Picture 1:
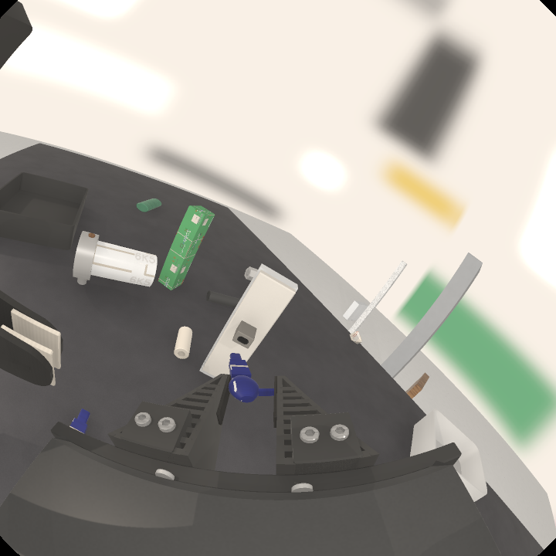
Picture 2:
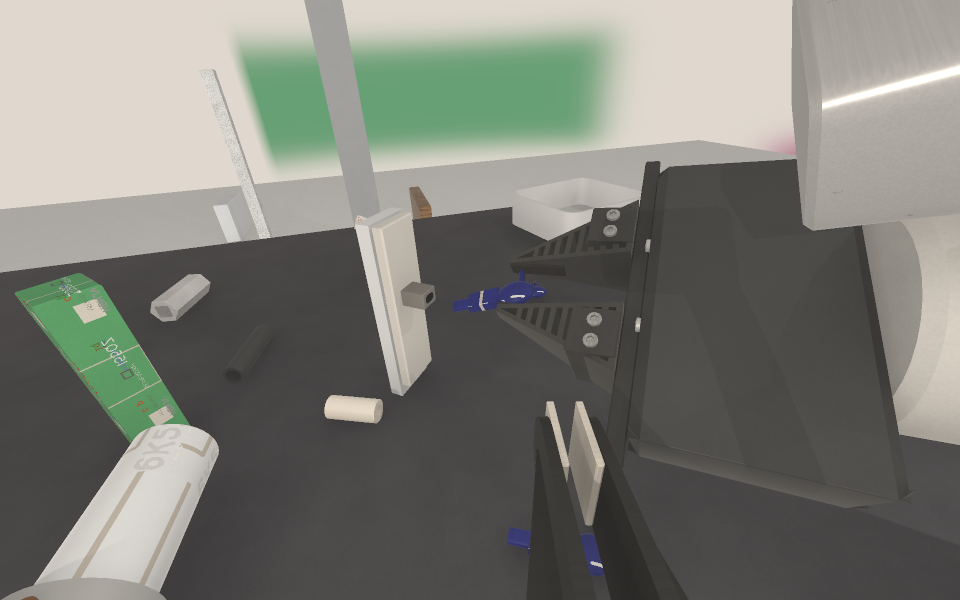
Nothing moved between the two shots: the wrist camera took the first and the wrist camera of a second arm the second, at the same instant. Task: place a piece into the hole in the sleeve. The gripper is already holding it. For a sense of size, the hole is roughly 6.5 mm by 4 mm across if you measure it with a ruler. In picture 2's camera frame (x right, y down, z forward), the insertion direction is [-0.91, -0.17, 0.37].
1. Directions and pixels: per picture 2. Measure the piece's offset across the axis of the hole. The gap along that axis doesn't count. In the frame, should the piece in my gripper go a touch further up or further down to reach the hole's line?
up

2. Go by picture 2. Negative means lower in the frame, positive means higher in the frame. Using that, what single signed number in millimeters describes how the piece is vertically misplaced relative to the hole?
-1.9 mm

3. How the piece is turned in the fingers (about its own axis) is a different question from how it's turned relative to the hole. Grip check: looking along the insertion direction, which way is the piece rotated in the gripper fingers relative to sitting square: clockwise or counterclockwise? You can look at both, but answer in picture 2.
Clockwise

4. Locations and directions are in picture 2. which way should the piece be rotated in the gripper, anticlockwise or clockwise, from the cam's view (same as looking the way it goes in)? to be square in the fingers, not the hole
anticlockwise

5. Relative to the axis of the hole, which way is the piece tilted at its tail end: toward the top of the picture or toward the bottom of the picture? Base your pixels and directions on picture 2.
up

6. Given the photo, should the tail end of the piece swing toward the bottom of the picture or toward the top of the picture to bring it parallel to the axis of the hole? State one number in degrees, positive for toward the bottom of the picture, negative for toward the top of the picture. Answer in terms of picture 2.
+21.2

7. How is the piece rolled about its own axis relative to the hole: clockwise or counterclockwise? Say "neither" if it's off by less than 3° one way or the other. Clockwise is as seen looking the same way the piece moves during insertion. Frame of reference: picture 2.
counterclockwise

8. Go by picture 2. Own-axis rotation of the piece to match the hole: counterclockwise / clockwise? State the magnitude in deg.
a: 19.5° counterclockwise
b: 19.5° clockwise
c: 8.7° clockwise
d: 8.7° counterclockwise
b
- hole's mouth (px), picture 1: (242, 340)
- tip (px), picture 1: (235, 355)
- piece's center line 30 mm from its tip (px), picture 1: (243, 387)
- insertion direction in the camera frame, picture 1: [0.04, -0.34, 0.94]
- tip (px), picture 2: (454, 306)
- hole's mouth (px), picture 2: (429, 297)
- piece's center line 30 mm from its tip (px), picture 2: (515, 293)
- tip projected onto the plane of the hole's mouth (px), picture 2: (428, 301)
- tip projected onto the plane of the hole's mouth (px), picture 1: (239, 340)
